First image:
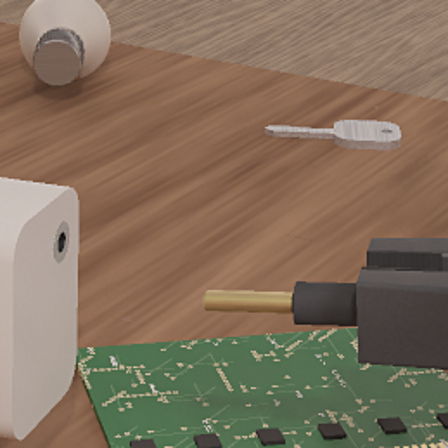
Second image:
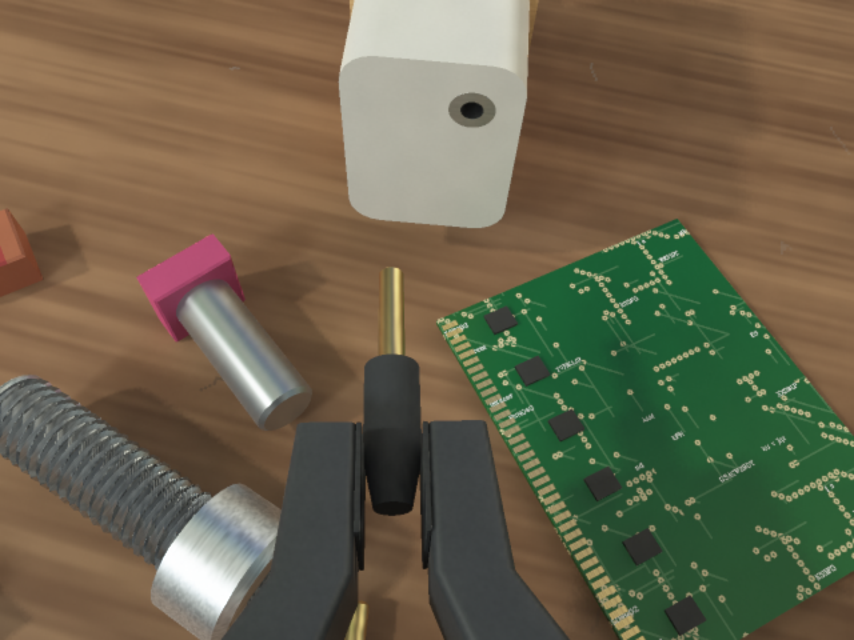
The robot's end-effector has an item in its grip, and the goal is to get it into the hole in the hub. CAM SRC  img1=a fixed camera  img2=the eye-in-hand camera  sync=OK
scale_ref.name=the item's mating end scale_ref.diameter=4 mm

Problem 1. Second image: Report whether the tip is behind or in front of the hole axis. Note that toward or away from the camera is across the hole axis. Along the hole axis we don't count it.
Behind
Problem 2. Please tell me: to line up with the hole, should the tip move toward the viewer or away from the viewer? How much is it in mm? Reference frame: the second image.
3.2 mm toward
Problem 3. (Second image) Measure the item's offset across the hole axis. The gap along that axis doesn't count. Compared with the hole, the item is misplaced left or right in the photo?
Left
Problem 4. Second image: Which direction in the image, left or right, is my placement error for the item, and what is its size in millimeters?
Left, 10.8 mm
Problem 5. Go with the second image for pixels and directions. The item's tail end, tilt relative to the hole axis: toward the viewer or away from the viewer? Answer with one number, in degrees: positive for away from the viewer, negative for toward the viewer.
-5
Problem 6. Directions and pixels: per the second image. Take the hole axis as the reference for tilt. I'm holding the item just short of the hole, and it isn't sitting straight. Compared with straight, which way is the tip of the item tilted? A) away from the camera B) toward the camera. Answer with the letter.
A
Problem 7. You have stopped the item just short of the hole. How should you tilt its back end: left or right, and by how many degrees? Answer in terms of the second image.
Left, 6°
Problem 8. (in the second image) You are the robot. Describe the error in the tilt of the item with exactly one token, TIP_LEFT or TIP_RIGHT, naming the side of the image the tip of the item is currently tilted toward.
TIP_LEFT
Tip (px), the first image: (204, 300)
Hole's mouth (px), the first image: (61, 242)
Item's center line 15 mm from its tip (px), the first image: (280, 302)
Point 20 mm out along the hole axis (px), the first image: (154, 256)
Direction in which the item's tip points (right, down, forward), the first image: [-0.99, -0.01, 0.15]
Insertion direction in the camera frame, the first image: [-0.96, -0.12, 0.24]
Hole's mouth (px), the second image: (472, 110)
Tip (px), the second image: (391, 272)
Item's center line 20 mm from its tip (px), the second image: (391, 380)
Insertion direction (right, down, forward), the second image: [0.09, -0.87, 0.49]
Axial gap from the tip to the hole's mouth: 34.1 mm
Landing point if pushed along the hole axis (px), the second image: (411, 117)
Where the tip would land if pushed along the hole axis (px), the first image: (39, 274)
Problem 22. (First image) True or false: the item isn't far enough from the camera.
True
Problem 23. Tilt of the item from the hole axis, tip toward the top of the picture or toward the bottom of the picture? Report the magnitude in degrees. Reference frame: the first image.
7° down
